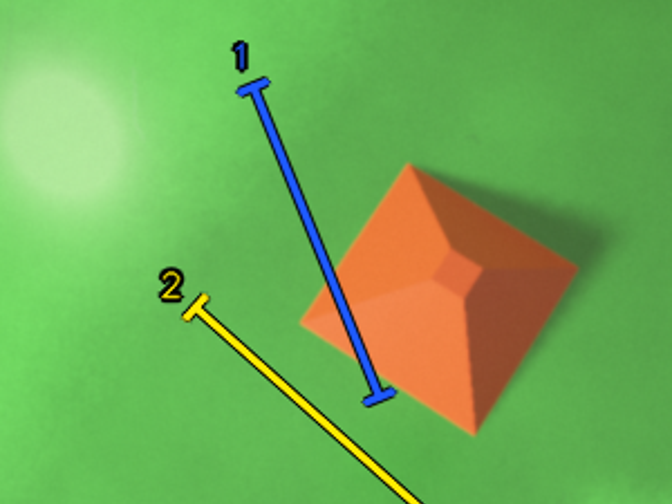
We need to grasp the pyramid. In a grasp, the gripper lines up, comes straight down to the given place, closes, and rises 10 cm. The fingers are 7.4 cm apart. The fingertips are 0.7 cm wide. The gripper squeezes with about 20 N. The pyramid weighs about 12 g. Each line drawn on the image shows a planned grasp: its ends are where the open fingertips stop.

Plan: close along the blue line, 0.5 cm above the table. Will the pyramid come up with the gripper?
No.
